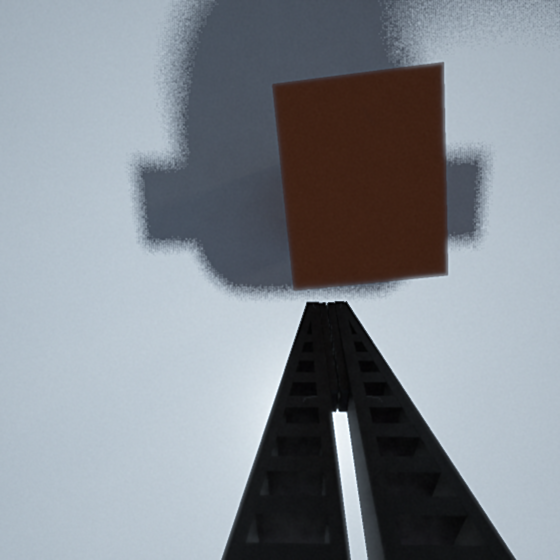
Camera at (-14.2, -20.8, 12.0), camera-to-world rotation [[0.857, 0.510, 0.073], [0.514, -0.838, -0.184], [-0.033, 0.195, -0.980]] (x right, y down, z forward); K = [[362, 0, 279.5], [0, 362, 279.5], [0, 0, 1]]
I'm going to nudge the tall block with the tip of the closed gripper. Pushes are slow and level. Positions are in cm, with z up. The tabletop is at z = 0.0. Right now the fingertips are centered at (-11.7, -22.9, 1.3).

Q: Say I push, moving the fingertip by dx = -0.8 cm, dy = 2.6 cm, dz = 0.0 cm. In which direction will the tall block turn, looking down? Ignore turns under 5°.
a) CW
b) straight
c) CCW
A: c
